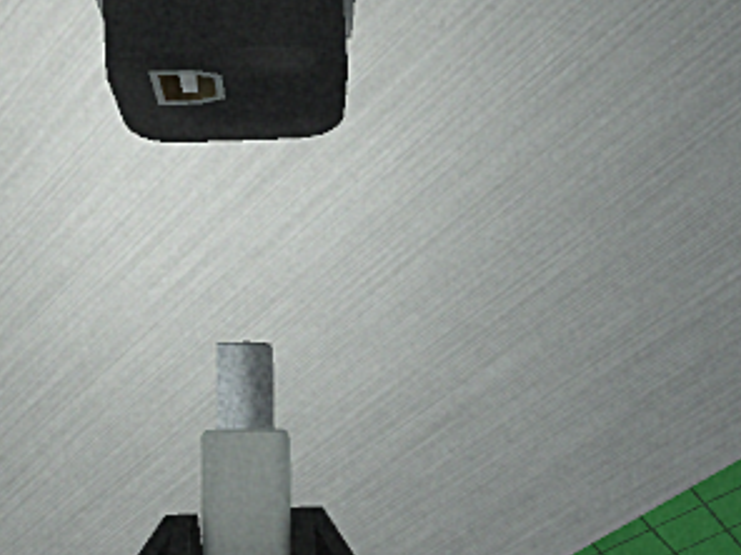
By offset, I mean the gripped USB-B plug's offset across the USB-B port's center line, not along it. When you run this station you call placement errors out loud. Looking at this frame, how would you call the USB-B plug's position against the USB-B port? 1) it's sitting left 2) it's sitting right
2
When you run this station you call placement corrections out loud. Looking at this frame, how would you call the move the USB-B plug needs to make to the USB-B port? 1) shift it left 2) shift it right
1
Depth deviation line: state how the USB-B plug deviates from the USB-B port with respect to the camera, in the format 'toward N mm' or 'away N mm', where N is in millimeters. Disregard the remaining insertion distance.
toward 5.2 mm
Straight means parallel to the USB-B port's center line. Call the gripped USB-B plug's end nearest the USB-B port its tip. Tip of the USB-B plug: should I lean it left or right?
Left.
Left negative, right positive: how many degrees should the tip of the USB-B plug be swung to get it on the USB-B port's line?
-2°
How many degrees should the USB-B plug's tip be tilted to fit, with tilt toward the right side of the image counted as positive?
-2°
